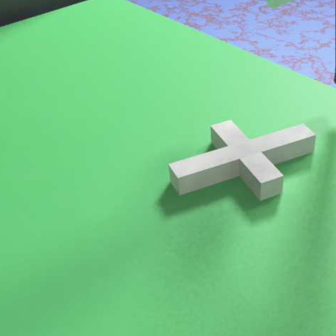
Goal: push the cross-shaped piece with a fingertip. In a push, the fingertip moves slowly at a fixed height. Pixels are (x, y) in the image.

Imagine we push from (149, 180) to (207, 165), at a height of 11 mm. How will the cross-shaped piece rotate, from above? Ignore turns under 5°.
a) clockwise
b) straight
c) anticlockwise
b
